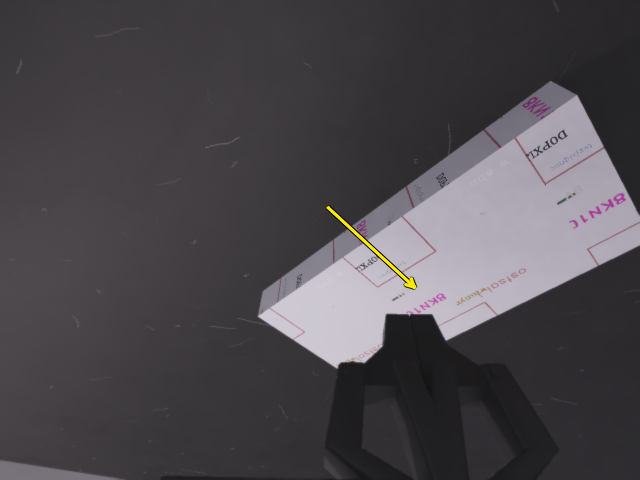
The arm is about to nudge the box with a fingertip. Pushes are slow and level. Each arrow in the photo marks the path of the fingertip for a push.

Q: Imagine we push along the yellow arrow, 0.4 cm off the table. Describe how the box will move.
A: It slides, and turns counterclockwise by about 20° (seen from above).
